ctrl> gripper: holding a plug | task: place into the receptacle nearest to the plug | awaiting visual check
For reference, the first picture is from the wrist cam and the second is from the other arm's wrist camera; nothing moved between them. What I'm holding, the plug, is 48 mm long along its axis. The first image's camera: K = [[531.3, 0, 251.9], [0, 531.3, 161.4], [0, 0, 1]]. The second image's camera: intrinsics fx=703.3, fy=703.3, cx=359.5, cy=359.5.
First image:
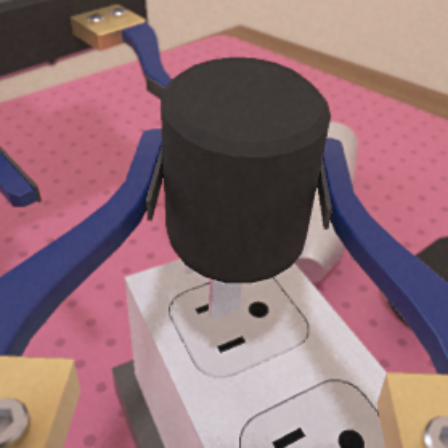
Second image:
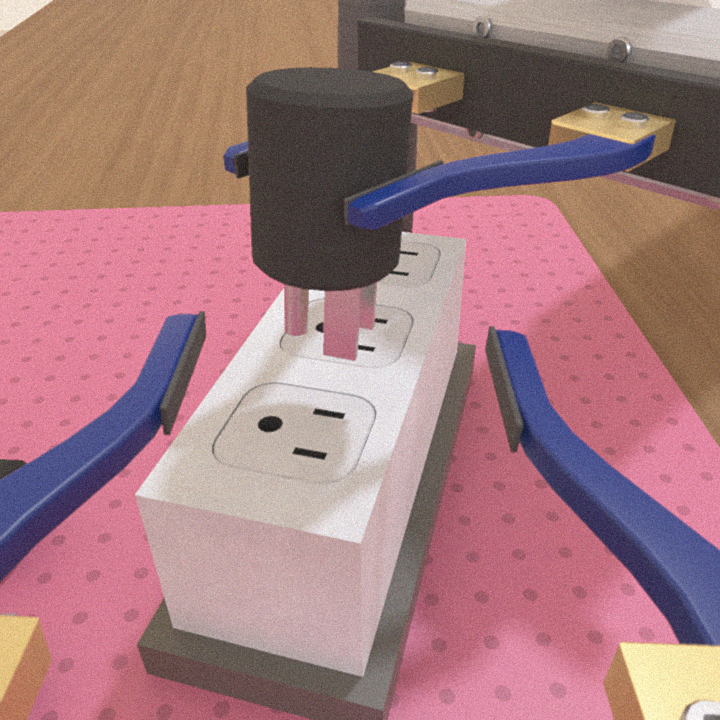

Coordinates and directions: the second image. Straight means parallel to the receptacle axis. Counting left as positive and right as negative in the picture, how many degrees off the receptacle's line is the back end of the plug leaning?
-4.0°

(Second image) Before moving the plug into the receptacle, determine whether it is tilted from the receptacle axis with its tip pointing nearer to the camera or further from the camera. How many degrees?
4.8° nearer

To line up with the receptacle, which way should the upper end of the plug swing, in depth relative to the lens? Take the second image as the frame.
Toward the lens

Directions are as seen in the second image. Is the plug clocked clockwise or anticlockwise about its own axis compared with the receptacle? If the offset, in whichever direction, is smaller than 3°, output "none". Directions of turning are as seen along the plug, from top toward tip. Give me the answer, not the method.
none

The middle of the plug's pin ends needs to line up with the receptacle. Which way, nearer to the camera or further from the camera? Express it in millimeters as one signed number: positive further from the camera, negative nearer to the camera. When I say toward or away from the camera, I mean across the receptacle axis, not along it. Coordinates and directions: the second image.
-3.2

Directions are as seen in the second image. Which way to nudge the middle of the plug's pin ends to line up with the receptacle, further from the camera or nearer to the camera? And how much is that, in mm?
3.2 mm nearer
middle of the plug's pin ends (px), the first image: (232, 281)
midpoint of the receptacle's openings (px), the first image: (238, 317)
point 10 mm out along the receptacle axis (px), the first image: (239, 289)
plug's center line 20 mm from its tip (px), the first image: (237, 216)
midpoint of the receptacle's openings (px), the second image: (296, 428)
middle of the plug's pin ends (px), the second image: (324, 337)
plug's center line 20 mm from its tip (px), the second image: (326, 241)
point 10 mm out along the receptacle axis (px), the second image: (293, 391)
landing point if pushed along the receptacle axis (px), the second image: (328, 416)
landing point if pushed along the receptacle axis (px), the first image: (229, 342)
